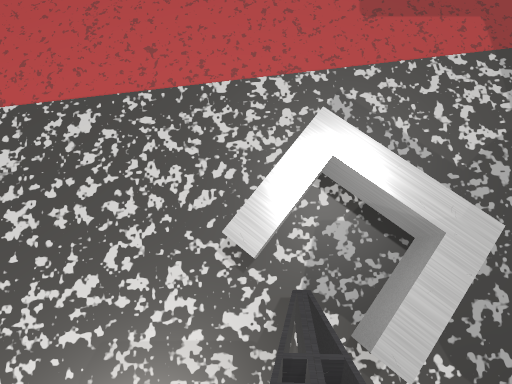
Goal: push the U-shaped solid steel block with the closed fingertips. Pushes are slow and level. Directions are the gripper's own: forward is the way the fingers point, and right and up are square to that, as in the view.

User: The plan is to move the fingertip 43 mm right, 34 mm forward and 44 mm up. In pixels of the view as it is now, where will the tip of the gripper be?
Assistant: (392, 175)

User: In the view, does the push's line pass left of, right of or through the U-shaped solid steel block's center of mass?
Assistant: Through it

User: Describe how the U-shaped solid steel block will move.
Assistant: It slides along with almost no turn.

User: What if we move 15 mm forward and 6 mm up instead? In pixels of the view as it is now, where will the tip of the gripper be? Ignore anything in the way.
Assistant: (297, 268)
